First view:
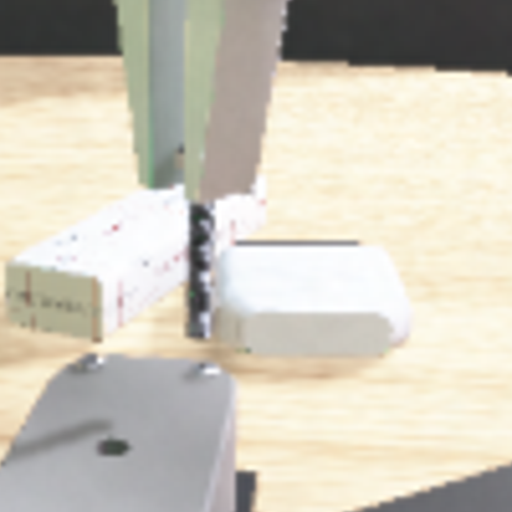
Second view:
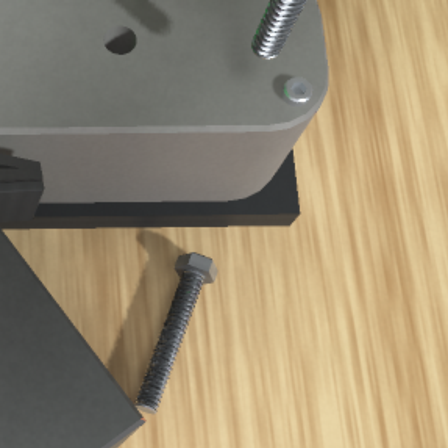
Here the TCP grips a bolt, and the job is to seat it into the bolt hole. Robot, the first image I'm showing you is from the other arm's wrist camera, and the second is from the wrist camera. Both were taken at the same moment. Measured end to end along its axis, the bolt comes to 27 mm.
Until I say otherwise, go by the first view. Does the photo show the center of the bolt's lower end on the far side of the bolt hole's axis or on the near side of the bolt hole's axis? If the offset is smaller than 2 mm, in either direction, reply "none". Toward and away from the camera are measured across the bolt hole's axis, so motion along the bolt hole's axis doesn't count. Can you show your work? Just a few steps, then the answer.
The first view: tip at (199, 335), bolt hole at (111, 447)
The second view: tip at (265, 46), bolt hole at (120, 40)
Let g be the gap along the axis, d the offset away from the first view's camera, and s the offset to the right in the first view
s ≈ 12.1 mm
In the first view it looks 15.5 mm out along the axis: 0.87 g + 0.49 d - 0.02 s = 15.5
In the second view it looks 18.5 mm across the axis (right is positive): 0.94 d + 0.35 s = 18.5
Solving: g = 9.5 mm, d = 15.2 mm
=> far side
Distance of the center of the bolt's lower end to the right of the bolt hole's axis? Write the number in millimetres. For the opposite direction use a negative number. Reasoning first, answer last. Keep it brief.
Tip at (199, 335), bolt hole at (111, 447)
Gap along the axis ≈ 9.5 mm
Pushed straight in, it lands at (198, 395)
Its miss has a component of 86.9 px right
Scale that way ≈ 7.21 px/mm
Offset = 86.9 / 7.21 = 12.1 mm
=> 12.1
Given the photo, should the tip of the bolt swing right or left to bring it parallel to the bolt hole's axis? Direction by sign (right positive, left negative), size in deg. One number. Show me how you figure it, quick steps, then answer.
Tip at (199, 335)
10 mm back along its center line: (199, 269)
If it were straight, that would be at (199, 269)
The difference has a component of 0.0 px left
At about 7.25 px/mm, that's 0.0 / 7.25 = 0.0 mm
Its upper end leans asin(0.0 / 10) = 0° that way
=> 0
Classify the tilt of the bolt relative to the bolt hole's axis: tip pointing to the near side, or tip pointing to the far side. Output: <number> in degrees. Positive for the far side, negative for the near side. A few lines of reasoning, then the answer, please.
Tip at (199, 335)
10 mm back along its center line: (199, 269)
If it were straight, that would be at (199, 269)
The difference has a component of 0.0 px to the far side
At about 2.53 px/mm, that's 0.0 / 2.53 = 0.0 mm
Its upper end leans asin(0.0 / 10) = 0° that way
=> 0
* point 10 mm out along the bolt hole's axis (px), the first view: (109, 379)
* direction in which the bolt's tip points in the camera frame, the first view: [-0.01, 0.91, 0.42]
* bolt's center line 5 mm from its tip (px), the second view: (280, 17)
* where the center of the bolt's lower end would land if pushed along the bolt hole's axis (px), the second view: (243, 94)
